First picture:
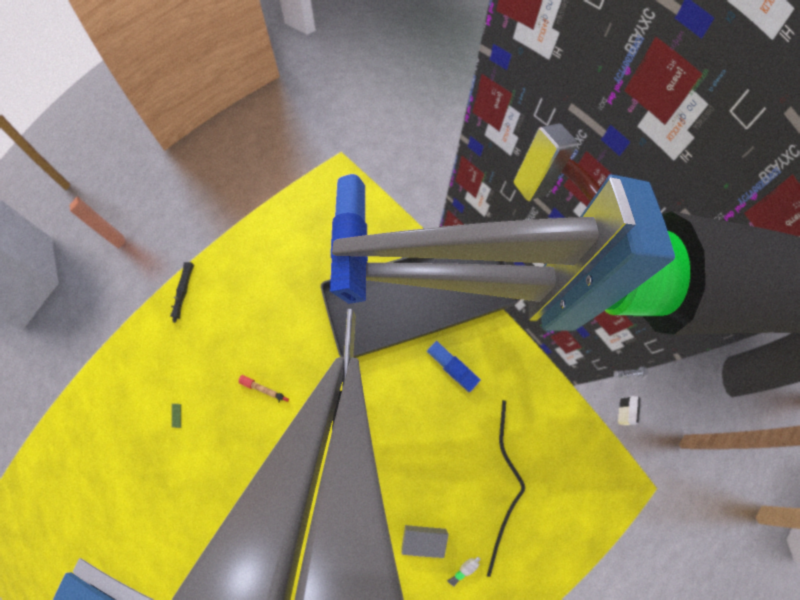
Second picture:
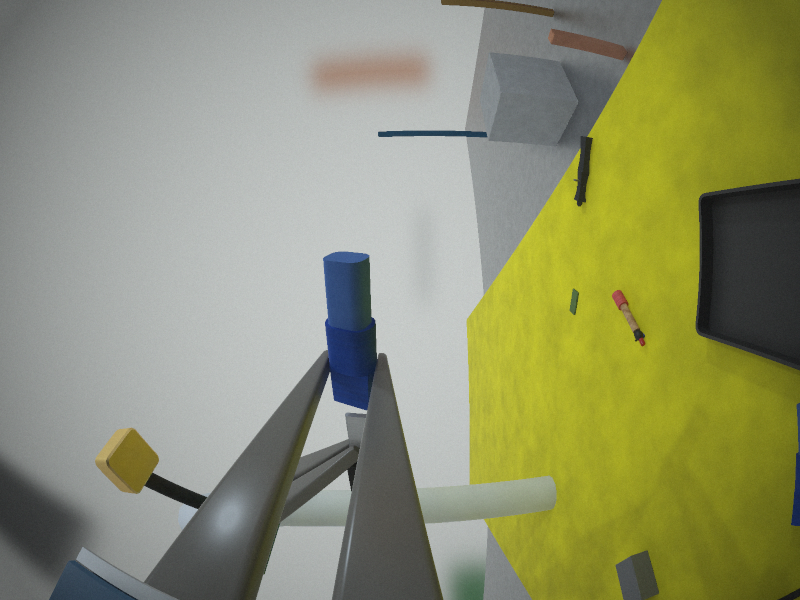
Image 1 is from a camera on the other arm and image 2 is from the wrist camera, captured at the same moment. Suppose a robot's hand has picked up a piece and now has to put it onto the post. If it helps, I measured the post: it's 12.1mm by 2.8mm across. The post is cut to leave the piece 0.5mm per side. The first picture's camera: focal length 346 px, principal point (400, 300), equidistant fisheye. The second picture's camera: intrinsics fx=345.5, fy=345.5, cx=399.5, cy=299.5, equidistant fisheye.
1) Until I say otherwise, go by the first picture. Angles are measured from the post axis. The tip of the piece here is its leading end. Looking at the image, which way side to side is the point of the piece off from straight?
Right
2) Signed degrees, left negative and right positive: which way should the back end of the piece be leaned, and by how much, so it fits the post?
+4°
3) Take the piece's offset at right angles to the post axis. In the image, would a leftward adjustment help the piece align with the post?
No
